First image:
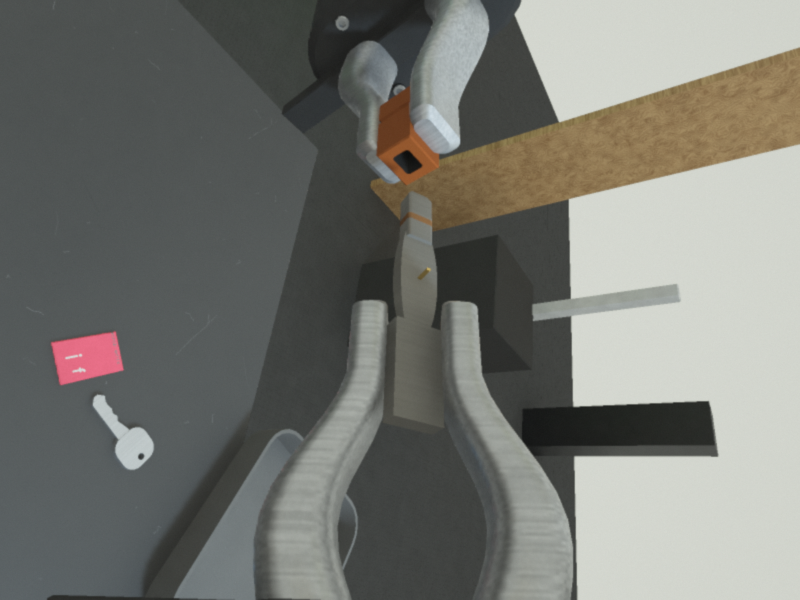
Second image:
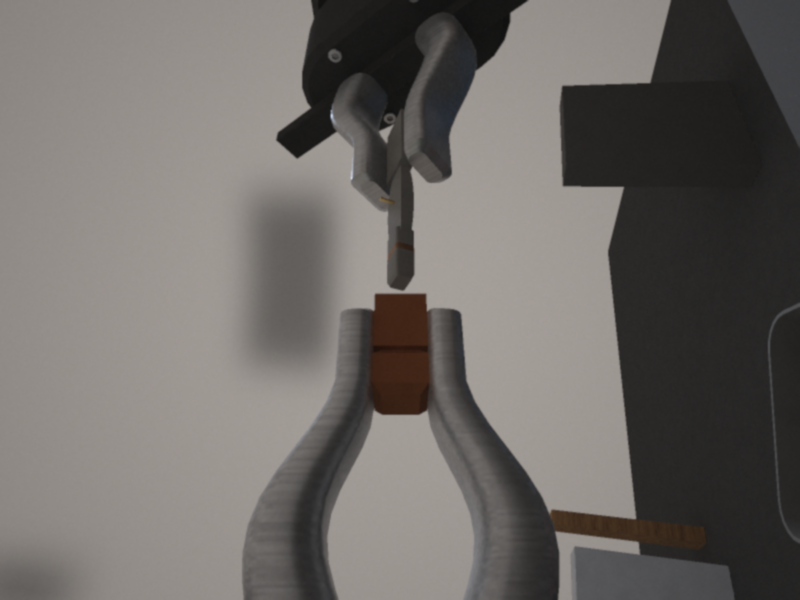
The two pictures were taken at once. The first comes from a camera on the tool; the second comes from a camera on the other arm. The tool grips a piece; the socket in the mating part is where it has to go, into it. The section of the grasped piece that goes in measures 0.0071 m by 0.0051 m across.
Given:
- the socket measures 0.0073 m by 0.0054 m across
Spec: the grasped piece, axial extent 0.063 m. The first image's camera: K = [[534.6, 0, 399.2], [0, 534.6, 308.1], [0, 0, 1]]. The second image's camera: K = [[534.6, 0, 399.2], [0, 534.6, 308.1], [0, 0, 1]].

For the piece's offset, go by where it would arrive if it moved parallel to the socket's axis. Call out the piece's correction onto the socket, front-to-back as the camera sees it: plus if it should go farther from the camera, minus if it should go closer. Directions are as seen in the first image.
-3.2 mm
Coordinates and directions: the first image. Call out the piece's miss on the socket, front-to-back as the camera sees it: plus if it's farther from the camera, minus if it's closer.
+3.2 mm
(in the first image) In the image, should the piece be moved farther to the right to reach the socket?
No
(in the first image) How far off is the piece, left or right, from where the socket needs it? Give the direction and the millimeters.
2.4 mm right
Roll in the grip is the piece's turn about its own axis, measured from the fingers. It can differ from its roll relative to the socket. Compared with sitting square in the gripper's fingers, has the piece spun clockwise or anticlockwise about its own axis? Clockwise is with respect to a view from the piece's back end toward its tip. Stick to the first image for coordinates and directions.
clockwise
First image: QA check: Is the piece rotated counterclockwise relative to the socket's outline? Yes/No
Yes
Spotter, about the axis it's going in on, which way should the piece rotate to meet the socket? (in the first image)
Clockwise
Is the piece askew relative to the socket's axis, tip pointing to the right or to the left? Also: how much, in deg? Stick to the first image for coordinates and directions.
0.0°
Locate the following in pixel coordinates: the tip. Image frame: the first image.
(416, 199)
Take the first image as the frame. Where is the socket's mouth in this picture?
(407, 162)
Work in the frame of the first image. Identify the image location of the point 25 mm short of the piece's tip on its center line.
(415, 273)
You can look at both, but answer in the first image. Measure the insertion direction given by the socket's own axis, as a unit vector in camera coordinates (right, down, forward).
[0.03, -0.82, 0.56]
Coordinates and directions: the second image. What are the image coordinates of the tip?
(400, 283)
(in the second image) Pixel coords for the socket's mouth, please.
(400, 309)
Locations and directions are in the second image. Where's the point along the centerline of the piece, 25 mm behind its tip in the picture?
(400, 211)
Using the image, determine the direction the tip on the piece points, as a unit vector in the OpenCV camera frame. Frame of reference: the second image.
[0.00, 0.82, -0.58]
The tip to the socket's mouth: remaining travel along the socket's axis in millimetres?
10.8 mm
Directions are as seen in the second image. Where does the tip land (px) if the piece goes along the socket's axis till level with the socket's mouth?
(400, 319)
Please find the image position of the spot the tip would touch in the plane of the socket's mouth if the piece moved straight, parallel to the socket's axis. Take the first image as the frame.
(416, 171)
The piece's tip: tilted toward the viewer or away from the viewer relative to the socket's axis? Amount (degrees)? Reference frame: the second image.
0.0°
